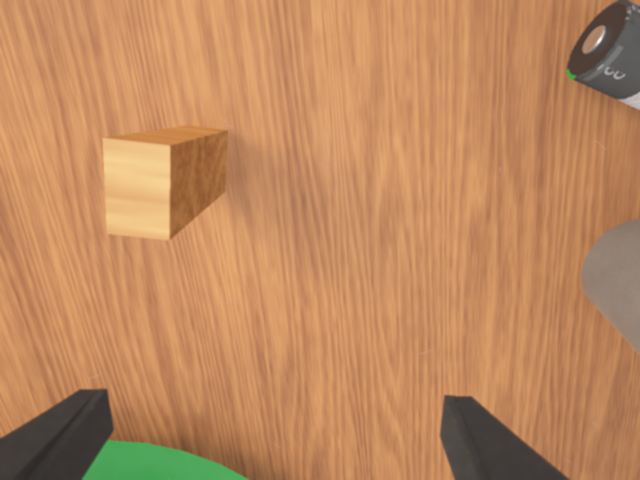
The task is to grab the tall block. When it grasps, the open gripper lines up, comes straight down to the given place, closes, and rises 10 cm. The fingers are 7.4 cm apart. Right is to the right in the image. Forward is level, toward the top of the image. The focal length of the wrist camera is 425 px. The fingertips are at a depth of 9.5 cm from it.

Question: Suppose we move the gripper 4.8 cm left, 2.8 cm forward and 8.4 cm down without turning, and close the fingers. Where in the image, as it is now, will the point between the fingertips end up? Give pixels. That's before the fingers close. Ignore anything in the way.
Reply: (176, 204)

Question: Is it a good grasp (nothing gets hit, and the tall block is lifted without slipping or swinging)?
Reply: Yes

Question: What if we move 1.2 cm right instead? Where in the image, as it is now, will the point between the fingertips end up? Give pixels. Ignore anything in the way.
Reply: (328, 412)

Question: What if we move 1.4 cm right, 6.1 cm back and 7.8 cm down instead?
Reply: (332, 405)

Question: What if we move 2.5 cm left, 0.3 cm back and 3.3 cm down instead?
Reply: (204, 343)

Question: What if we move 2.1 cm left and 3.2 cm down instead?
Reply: (217, 336)

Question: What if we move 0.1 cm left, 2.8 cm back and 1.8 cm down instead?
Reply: (282, 449)

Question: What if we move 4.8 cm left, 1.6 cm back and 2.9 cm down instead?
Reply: (128, 388)
